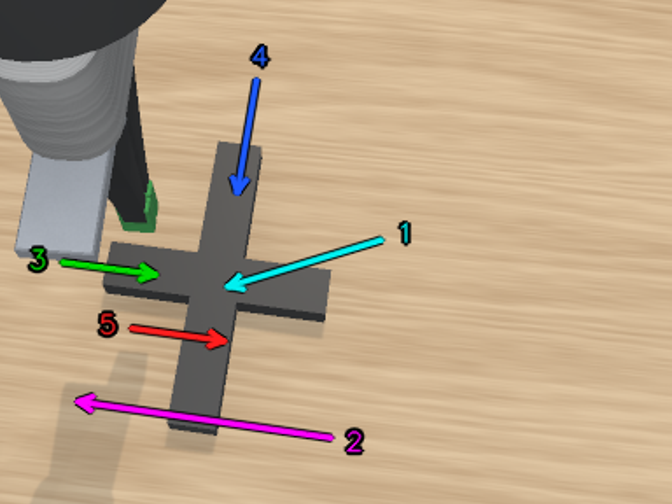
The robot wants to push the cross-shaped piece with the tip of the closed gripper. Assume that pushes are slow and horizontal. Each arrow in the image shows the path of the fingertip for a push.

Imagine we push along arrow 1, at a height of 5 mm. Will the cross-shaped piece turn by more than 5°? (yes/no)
yes
